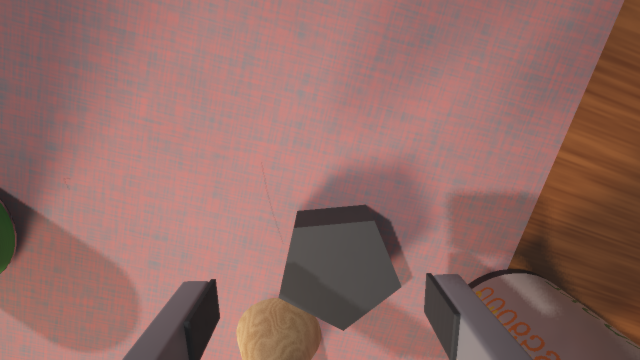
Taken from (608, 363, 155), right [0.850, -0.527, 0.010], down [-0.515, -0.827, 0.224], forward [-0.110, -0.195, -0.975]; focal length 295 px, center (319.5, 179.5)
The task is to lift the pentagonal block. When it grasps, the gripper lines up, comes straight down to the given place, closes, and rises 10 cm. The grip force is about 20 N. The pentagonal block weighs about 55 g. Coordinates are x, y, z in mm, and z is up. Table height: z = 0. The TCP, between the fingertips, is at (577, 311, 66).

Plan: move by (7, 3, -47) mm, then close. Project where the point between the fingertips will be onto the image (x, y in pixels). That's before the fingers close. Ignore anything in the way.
(329, 225)

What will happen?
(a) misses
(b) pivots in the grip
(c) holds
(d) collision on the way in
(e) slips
c

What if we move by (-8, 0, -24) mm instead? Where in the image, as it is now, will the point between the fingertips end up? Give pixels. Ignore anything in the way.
(304, 269)

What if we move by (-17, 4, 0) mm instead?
(272, 310)

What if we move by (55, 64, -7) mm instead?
(364, 33)

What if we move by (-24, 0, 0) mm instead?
(262, 327)

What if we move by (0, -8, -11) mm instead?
(331, 292)

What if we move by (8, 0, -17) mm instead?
(337, 259)

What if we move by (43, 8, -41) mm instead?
(391, 183)
